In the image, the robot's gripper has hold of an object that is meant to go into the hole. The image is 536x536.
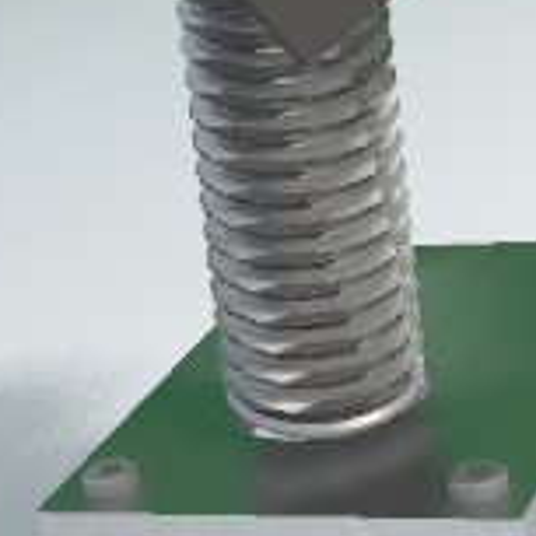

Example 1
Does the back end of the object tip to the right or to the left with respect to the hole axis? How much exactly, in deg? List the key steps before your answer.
Tip at (325, 384)
30 mm back along its center line: (294, 109)
If it were straight, that would be at (264, 93)
The difference has a component of 25.8 px to the right
At about 10.67 px/mm, that's 25.8 / 10.67 = 2.4 mm
Its back end leans asin(2.4 / 30) = 5° that way, so its tip points to the left
=> 5° right
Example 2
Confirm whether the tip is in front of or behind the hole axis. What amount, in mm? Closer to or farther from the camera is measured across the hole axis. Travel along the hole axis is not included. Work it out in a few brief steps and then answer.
Tip at (325, 384), hole at (331, 390)
Gap along the axis ≈ 2.8 mm
Pushed straight in, it lands at (330, 411)
Its miss has a component of 19.7 px toward the viewer
Scale that way ≈ 4.12 px/mm
Offset = 19.7 / 4.12 = 4.8 mm
=> 4.8 mm in front
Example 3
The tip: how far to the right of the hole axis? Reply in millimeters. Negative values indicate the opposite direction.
-0.5
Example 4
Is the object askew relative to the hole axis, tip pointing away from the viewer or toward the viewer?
away
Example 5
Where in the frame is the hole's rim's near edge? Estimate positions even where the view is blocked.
(340, 434)
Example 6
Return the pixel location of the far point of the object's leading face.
(316, 336)
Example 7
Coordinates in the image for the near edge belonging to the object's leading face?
(334, 437)
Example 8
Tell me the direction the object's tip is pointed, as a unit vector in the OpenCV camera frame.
[0.11, 0.92, 0.36]
